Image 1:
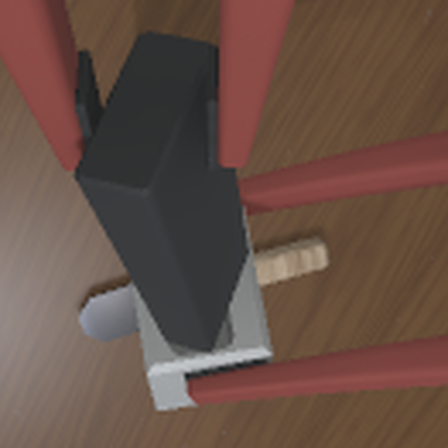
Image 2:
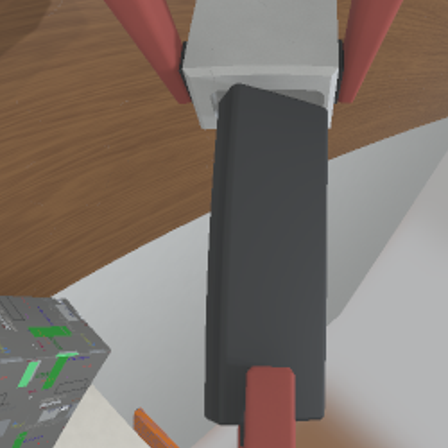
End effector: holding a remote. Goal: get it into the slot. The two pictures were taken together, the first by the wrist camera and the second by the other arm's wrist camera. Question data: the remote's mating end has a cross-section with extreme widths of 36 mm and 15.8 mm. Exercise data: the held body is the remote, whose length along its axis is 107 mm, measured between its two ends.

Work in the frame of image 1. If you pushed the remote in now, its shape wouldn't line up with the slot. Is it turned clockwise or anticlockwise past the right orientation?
It's turned clockwise past it.
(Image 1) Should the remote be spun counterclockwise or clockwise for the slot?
Counterclockwise
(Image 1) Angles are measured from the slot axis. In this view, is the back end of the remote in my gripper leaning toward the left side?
Yes
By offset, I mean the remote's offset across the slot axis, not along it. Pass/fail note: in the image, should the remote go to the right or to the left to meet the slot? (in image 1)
To the left
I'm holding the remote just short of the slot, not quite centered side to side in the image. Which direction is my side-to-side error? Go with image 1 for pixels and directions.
Rightward.
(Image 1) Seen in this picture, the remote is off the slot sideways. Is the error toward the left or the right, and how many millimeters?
Toward the right, 4.2 mm
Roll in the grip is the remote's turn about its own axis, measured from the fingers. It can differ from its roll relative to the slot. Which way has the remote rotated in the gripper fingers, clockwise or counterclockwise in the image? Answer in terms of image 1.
Clockwise
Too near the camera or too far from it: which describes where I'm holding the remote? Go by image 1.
Too near the camera.
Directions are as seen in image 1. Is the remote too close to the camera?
Yes.
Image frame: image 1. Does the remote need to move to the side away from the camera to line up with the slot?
Yes
